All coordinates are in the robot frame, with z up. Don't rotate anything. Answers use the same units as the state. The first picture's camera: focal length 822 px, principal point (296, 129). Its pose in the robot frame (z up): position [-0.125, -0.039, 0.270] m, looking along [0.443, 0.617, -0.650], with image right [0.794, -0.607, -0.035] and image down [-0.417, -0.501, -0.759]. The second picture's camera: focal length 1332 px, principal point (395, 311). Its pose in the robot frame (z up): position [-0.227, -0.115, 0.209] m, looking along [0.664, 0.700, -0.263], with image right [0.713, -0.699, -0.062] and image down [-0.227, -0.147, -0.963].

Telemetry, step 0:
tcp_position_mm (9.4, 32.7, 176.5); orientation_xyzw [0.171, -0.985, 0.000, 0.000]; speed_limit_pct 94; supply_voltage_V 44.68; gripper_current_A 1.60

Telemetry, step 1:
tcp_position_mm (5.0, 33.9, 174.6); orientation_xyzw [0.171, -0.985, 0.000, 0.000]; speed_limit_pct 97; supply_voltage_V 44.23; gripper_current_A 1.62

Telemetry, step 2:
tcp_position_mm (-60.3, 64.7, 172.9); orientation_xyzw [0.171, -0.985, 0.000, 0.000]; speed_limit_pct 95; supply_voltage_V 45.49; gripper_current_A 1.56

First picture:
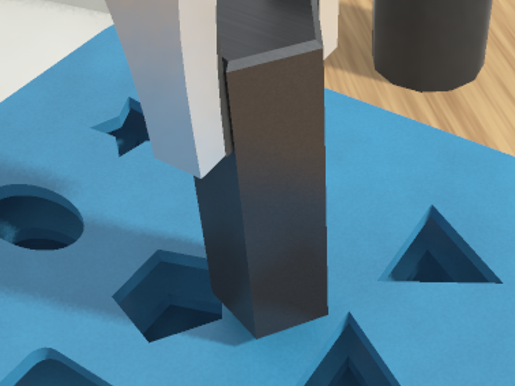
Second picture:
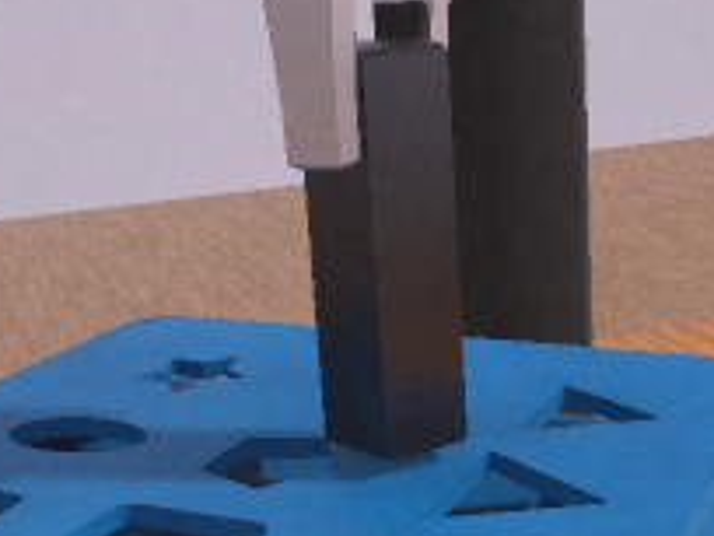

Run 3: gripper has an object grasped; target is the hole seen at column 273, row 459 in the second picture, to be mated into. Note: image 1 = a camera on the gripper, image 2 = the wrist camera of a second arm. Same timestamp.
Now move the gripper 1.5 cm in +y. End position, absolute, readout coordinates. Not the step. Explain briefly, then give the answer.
Now at (-60.3, 64.7, 172.9)
Move by (0.0, 15.0, 0.0)
x: -60.3 + 0.0 = -60.3
y: 64.7 + 15.0 = 79.7
z: 172.9 + 0.0 = 172.9
Answer: (-60.3, 79.7, 172.9)
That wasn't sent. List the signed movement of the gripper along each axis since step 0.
(-69.7, 32.0, -3.6)
